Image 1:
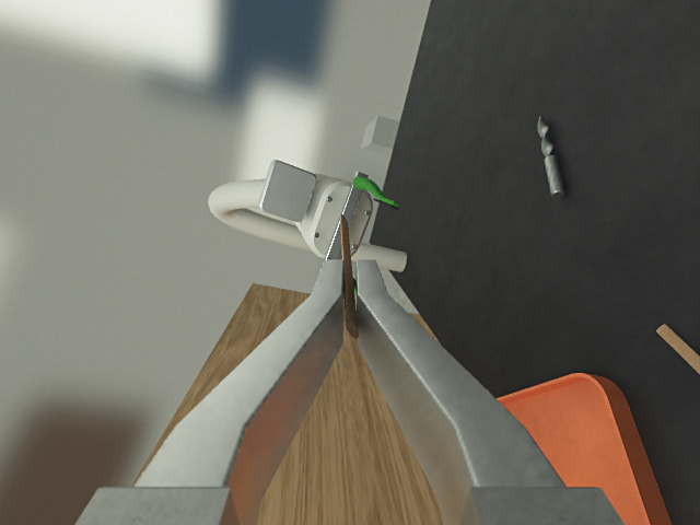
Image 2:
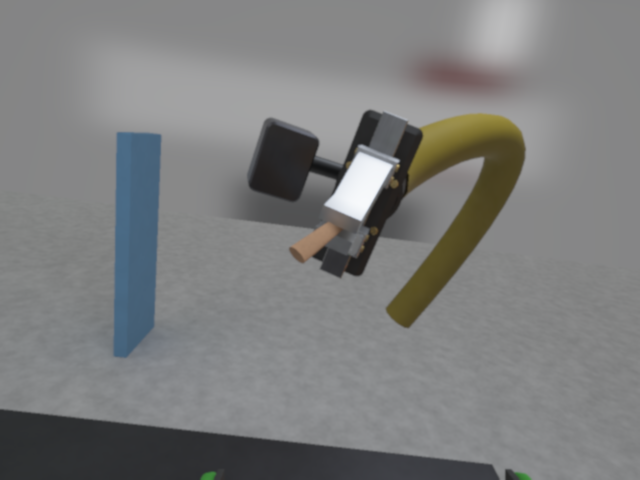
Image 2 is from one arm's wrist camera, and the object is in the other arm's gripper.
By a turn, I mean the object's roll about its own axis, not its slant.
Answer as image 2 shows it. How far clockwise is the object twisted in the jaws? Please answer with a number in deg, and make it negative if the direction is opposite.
24
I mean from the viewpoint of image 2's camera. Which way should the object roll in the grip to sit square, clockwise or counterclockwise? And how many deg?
counterclockwise, 24°
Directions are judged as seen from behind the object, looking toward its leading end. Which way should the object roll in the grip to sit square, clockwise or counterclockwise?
clockwise
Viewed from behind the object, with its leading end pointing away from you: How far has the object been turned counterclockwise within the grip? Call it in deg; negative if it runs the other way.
24
